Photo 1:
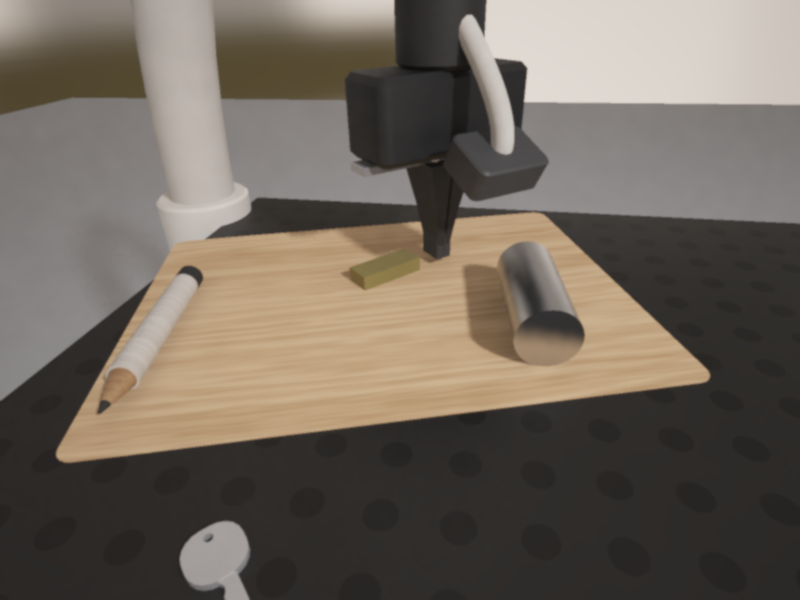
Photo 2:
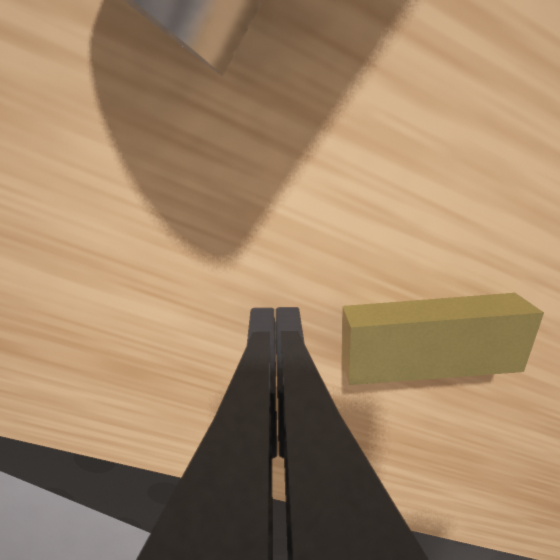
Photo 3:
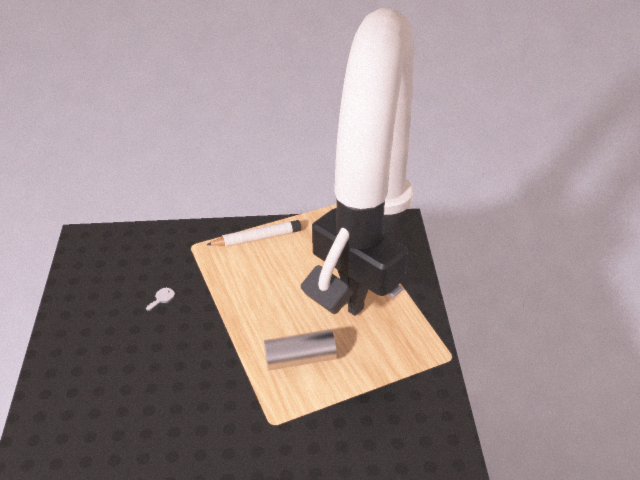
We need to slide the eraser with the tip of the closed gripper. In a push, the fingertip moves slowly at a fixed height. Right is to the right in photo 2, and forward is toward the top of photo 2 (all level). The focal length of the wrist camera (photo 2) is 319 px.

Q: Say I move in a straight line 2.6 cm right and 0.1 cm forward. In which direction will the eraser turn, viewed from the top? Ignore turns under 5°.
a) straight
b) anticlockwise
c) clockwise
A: a

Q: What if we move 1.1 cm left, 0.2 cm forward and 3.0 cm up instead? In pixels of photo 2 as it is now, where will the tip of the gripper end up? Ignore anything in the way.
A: (221, 419)

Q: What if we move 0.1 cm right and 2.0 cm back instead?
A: (279, 387)
